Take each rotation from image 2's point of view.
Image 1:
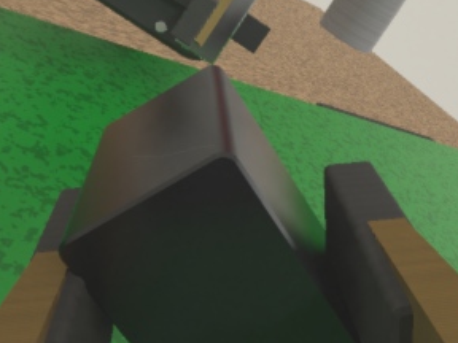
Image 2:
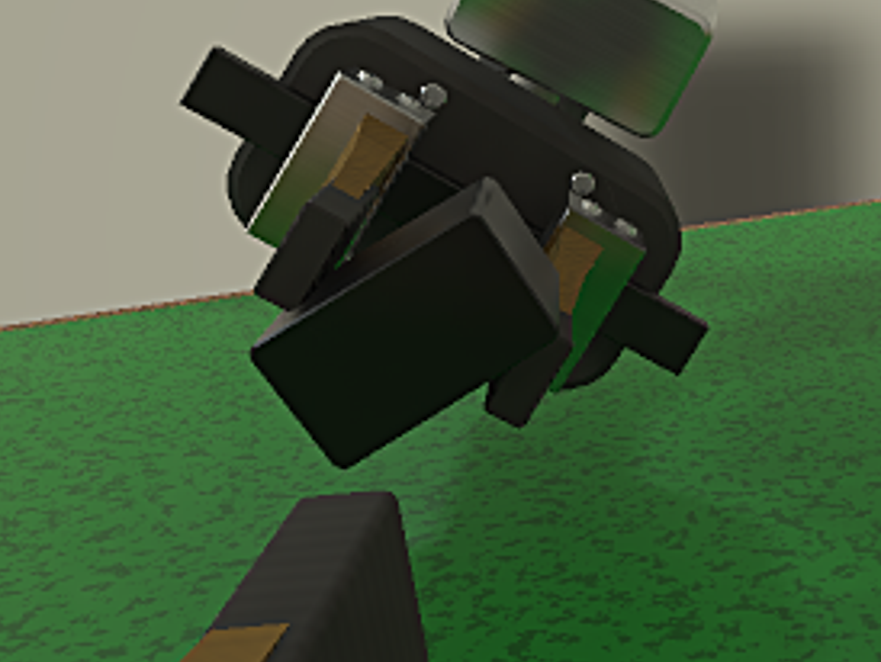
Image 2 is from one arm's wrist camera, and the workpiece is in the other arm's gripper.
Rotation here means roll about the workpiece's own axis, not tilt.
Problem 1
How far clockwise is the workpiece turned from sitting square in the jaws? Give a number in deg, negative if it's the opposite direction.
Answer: 27
